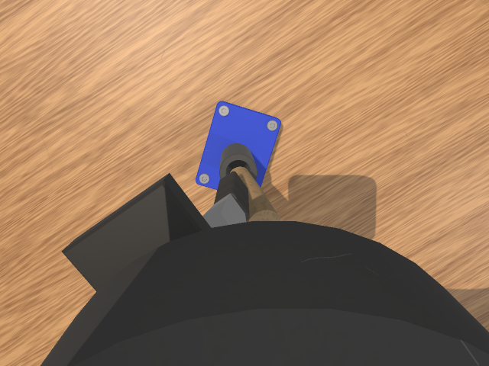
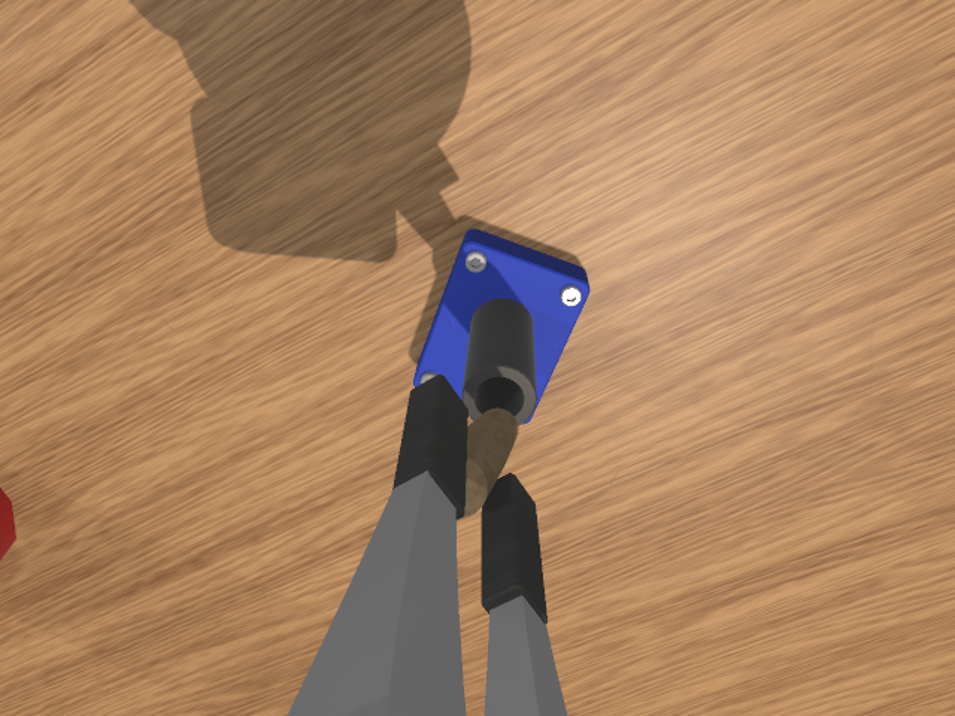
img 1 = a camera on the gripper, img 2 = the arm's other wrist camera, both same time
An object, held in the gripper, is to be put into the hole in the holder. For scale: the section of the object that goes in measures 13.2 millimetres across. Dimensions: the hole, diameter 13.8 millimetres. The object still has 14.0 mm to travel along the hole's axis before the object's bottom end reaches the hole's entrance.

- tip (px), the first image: [239, 176]
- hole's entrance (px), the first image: [238, 172]
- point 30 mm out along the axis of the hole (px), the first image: [240, 184]
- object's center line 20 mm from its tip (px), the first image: [248, 195]
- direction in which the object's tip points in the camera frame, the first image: [-0.24, -0.46, 0.86]
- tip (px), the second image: [498, 428]
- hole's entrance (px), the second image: [499, 399]
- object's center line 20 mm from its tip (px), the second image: [480, 451]
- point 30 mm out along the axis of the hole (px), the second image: [496, 461]
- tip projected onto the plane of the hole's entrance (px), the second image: [499, 401]
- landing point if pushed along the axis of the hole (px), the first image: [238, 171]
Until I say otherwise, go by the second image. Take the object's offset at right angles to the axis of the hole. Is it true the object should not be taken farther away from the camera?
Yes
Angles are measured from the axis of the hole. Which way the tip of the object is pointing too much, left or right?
It points too much to the right.
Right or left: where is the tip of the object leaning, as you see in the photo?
right
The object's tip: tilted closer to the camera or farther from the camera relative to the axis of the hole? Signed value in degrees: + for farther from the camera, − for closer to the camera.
16
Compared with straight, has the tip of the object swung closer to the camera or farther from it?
farther
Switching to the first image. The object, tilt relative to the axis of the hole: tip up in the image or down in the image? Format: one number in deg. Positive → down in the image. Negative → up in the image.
-15
